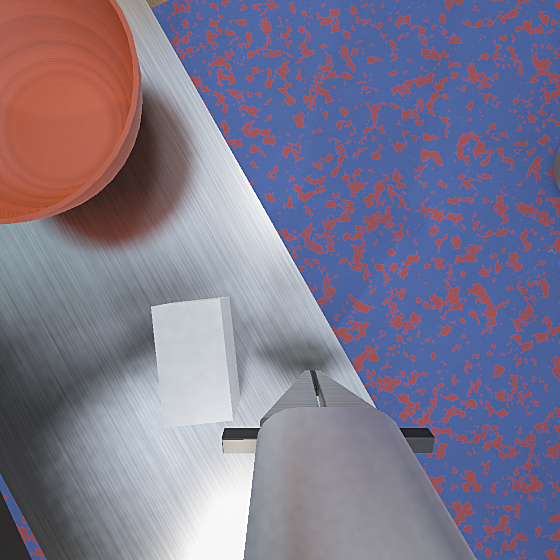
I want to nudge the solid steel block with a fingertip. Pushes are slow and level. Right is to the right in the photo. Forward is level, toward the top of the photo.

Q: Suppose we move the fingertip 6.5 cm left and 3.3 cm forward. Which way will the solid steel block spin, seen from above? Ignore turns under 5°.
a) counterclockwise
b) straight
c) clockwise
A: a
